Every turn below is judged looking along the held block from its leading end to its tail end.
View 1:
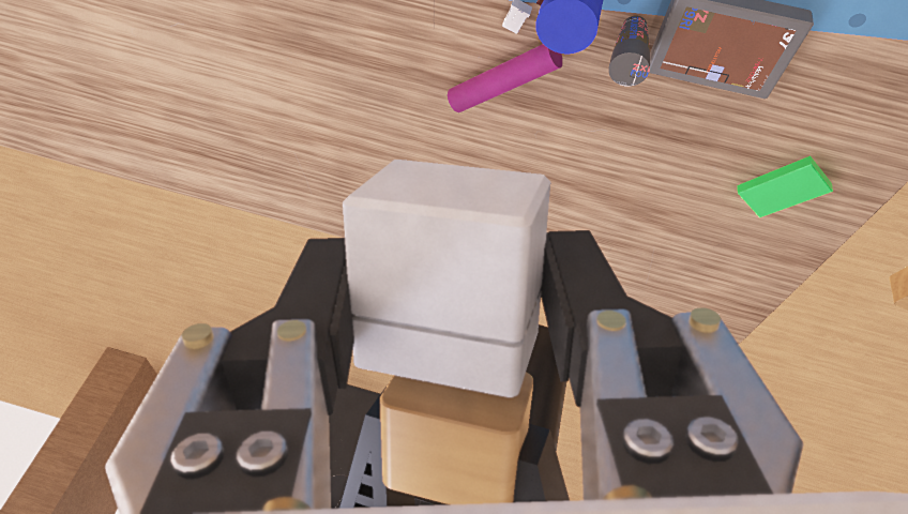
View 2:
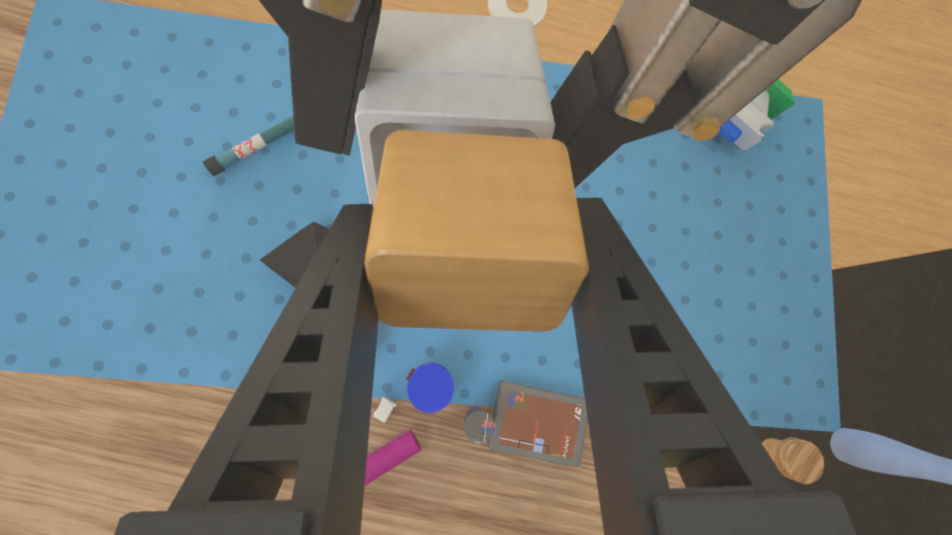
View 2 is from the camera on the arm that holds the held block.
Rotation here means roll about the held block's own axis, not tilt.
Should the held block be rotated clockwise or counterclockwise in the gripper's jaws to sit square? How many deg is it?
clockwise, 5°
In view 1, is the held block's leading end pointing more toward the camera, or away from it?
toward
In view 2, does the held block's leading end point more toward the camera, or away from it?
away
